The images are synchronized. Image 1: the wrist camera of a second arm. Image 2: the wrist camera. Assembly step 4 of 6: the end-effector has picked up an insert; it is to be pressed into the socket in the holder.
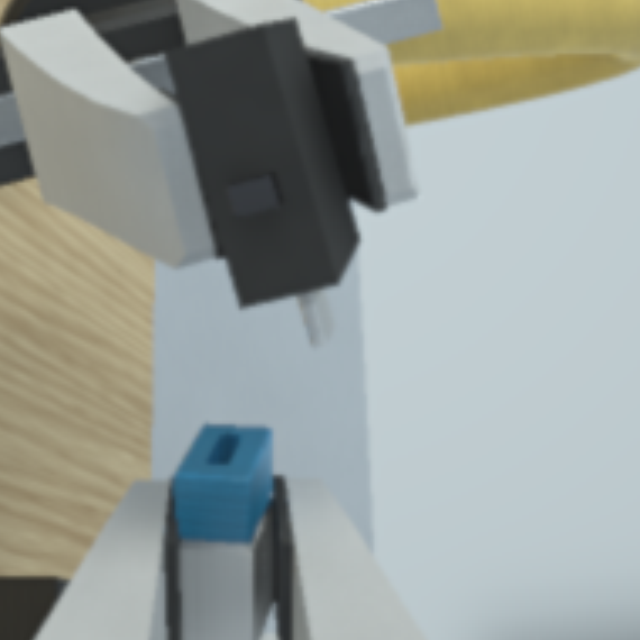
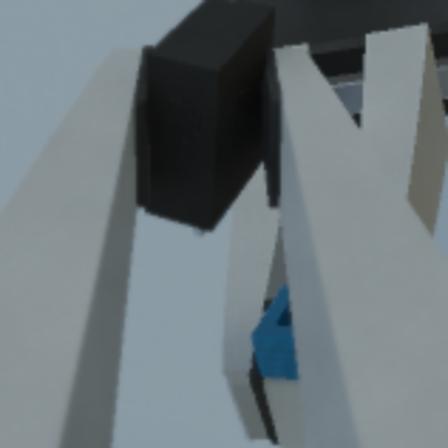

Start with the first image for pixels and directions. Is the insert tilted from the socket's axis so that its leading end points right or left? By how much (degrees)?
15 deg right
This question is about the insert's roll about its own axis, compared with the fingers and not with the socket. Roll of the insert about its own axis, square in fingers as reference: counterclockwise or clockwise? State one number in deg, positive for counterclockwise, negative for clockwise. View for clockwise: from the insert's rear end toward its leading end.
-23
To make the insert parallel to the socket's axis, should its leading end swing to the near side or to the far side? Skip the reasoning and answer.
Far side
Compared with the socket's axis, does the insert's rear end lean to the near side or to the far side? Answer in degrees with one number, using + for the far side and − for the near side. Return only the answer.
6
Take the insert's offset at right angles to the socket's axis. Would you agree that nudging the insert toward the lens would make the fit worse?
Yes
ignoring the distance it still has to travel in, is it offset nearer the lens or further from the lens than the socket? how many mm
nearer the lens, 3.9 mm
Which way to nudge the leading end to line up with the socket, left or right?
Left
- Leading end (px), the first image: (324, 336)
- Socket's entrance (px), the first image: (224, 449)
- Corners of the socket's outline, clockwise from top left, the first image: (221, 433), (244, 434), (228, 466), (204, 464)
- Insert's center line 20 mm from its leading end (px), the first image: (276, 175)
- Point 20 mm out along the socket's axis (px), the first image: (220, 297)
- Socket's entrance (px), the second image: (292, 309)
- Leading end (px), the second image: (207, 222)
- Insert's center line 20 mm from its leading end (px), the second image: (210, 124)
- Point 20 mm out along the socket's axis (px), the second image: (269, 210)
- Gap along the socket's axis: 16.1 mm
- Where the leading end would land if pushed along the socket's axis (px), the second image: (226, 299)
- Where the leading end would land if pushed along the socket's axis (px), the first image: (324, 460)
